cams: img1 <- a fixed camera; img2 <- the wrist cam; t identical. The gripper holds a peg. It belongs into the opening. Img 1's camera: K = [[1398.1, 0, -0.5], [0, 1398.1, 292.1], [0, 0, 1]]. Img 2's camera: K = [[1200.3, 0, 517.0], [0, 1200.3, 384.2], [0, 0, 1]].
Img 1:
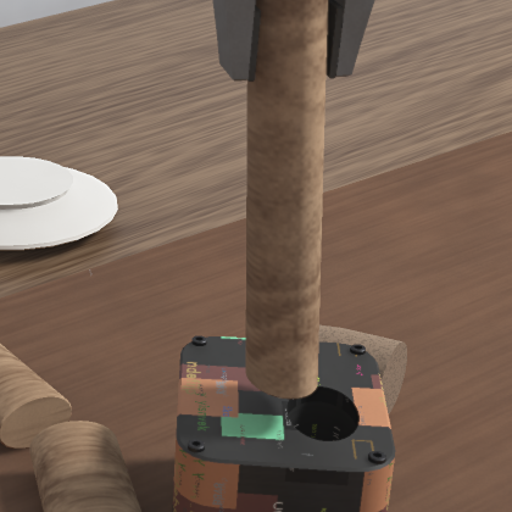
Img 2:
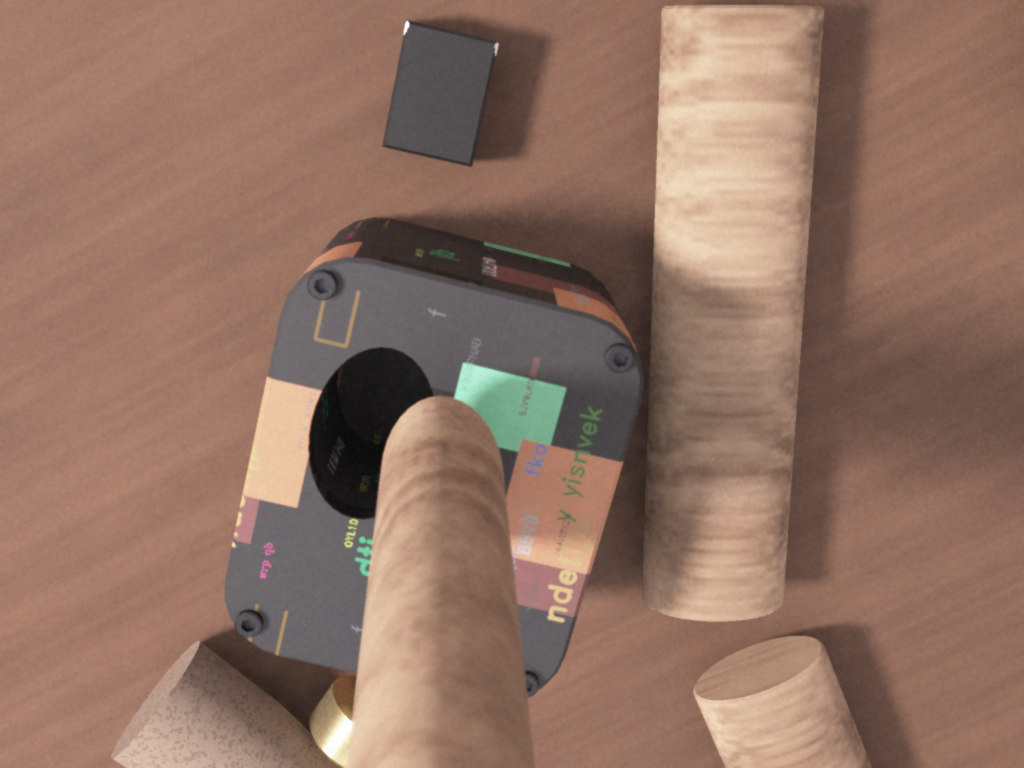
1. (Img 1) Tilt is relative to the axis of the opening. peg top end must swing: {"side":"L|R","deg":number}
{"side":"R","deg":4}
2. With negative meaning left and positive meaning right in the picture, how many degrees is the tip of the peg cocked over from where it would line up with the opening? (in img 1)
4°
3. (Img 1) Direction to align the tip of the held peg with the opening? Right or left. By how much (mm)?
12.2 mm right
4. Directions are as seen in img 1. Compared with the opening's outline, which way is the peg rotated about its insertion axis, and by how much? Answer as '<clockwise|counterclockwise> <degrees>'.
counterclockwise 15
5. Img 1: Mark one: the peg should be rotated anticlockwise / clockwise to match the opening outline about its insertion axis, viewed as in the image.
clockwise
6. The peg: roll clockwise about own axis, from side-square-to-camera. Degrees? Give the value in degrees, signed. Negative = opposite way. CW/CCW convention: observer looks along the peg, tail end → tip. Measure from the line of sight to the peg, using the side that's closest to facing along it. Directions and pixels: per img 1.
-18
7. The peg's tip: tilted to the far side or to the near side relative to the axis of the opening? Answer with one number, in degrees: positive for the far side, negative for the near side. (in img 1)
-4
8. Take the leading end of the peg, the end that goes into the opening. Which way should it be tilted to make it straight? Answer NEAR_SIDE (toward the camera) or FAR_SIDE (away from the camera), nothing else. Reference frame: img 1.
FAR_SIDE
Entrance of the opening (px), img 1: [322, 412]
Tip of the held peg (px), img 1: [281, 377]
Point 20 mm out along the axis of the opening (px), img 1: [329, 350]
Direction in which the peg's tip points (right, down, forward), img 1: [0.06, 0.93, 0.37]
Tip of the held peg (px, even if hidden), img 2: [442, 480]
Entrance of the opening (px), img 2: [372, 435]
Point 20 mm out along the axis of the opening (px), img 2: [358, 478]
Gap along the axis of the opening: 9.9 mm
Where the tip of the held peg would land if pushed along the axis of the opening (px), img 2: [445, 458]
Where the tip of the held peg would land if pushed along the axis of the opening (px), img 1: [278, 408]
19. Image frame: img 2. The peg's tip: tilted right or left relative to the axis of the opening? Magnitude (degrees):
3° left
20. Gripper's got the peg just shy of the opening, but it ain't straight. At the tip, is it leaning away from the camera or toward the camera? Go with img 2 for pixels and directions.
Toward
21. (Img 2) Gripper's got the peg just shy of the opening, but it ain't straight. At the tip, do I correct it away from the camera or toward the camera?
Away
